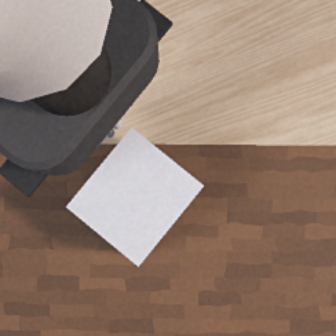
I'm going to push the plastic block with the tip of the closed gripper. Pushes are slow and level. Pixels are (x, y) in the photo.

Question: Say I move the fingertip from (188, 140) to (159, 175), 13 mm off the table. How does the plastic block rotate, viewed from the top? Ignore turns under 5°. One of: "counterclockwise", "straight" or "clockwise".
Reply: straight

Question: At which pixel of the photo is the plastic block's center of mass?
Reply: (138, 197)

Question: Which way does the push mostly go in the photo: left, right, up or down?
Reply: down
